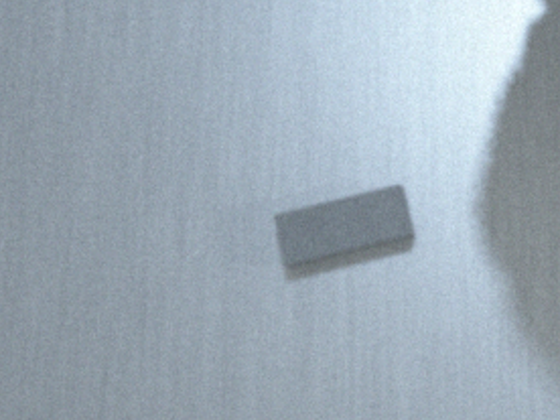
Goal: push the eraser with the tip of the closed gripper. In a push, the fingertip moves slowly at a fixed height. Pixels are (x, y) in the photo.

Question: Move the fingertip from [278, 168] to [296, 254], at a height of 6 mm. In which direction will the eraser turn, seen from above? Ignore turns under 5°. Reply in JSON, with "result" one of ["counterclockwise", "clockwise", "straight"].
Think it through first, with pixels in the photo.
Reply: In the photo, it goes mostly down.
The center of mass is at [345, 226].
The push's line passes left of the center of mass.
Pushing down, left of the center of mass, turns it counterclockwise.
Answer: {"result": "counterclockwise"}
